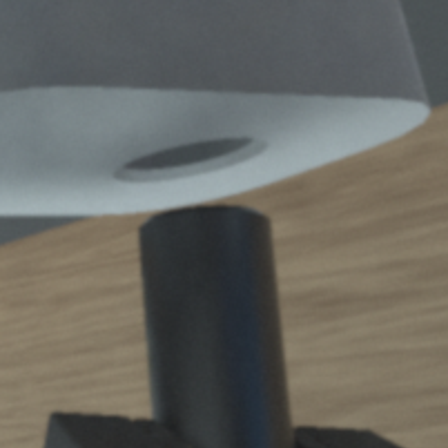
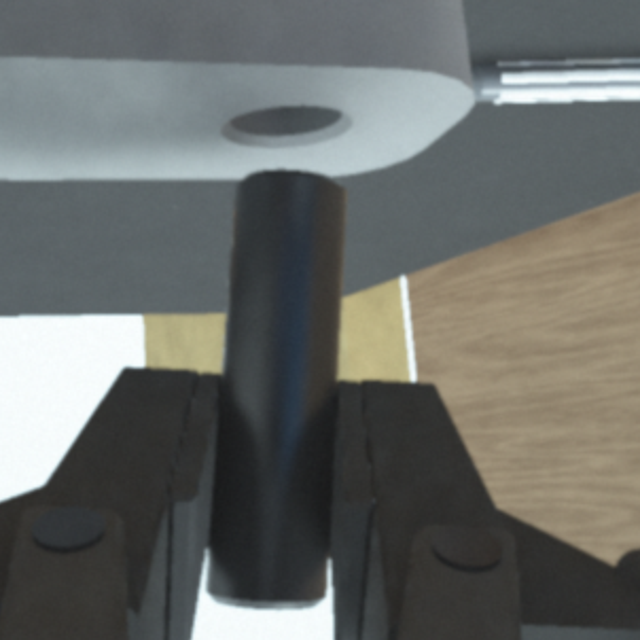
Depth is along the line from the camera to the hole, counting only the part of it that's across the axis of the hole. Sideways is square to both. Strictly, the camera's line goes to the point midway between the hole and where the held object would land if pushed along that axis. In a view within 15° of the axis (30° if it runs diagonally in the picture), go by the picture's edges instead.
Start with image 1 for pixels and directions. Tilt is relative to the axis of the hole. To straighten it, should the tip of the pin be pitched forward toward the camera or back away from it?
The tip should be pitched forward toward the camera.

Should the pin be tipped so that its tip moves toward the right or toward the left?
Its tip should move toward the left.
